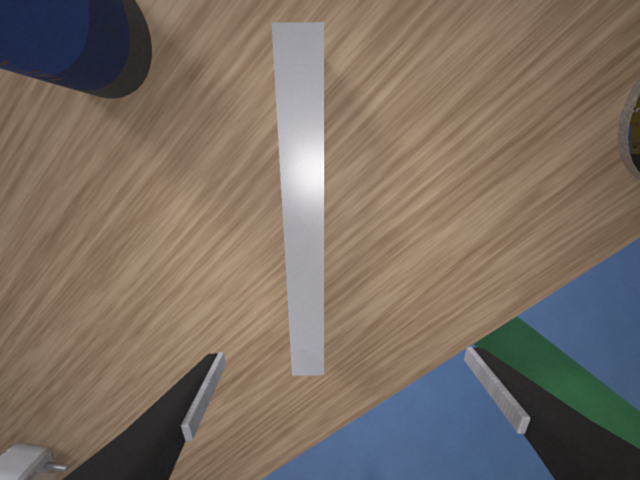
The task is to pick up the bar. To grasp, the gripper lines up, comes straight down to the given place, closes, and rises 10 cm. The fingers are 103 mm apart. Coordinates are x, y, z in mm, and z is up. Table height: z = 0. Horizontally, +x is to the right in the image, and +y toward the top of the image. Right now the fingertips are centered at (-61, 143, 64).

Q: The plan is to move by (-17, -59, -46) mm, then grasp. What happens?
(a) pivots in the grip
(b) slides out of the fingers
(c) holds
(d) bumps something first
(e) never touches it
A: e
